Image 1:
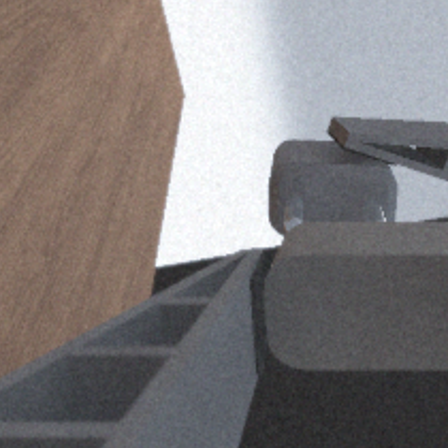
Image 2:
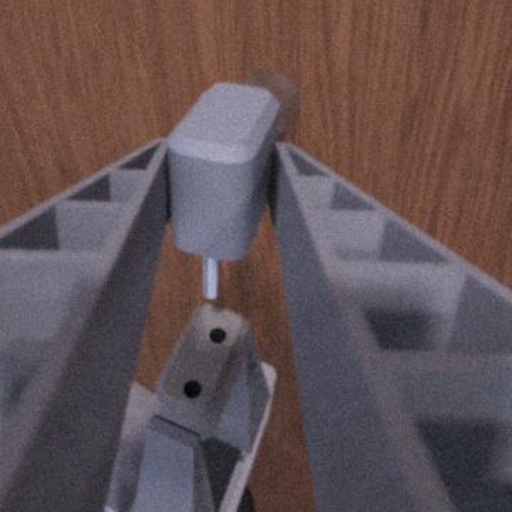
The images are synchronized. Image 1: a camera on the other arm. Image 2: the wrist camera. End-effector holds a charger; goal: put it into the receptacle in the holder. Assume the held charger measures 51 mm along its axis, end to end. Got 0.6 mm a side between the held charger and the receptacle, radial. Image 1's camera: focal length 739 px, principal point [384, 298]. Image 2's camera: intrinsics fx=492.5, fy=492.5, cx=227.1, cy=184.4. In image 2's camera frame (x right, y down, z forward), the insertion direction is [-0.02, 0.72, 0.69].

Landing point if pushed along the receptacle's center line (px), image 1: [326, 274]
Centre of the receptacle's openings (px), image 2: [205, 361]
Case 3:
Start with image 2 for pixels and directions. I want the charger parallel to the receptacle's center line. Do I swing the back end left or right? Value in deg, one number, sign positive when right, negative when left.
-1
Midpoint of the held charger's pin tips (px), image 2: [221, 269]
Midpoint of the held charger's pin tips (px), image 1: [336, 228]
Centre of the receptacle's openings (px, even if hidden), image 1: [398, 278]
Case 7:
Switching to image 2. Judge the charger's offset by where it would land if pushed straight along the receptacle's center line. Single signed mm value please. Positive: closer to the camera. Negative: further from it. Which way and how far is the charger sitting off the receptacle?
-12.7
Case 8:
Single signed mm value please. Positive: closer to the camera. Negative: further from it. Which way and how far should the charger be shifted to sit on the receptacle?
12.7
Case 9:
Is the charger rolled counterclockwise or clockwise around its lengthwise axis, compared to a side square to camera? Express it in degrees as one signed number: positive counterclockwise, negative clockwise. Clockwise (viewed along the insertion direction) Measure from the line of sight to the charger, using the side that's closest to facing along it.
-17
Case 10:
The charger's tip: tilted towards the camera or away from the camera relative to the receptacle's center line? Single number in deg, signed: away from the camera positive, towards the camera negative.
-6
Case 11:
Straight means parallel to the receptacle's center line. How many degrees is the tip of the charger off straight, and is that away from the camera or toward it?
6°, toward the camera
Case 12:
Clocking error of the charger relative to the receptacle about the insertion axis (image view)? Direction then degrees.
CCW 4 deg
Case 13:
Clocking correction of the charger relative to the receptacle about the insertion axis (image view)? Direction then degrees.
CW 4 deg
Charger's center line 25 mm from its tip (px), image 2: [224, 202]
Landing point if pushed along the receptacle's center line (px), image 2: [220, 324]
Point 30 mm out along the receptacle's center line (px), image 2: [205, 308]
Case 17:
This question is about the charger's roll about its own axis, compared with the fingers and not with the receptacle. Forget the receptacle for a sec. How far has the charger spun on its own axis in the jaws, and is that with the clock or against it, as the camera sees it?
17 degrees with the clock
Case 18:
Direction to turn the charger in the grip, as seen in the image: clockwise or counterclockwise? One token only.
counterclockwise
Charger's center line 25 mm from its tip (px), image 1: [332, 198]
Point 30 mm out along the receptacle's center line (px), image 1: [396, 232]
